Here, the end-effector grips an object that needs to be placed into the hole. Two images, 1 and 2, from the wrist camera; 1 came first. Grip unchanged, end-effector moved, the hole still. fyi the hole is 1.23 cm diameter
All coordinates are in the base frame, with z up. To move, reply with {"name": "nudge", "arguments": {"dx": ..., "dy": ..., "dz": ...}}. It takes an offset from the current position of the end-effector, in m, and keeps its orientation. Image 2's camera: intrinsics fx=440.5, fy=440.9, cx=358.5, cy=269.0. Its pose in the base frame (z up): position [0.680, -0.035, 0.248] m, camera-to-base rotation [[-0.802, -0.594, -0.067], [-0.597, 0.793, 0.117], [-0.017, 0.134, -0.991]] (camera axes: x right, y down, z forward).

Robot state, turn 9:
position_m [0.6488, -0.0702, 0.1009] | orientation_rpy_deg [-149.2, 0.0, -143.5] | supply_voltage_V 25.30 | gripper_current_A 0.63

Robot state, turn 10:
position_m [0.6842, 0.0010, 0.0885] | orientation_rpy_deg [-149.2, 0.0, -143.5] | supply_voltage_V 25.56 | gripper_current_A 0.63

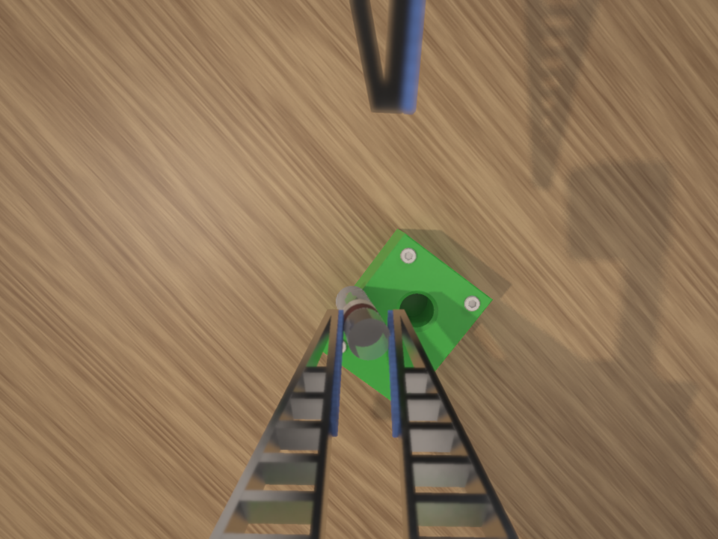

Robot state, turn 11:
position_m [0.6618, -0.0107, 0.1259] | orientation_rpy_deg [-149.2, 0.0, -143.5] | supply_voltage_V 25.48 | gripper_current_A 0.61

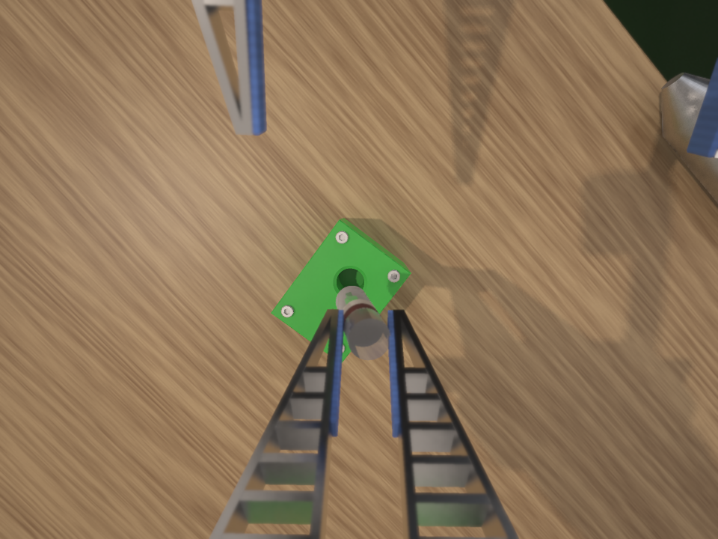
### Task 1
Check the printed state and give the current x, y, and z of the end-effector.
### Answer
[0.6618, -0.0107, 0.1259]
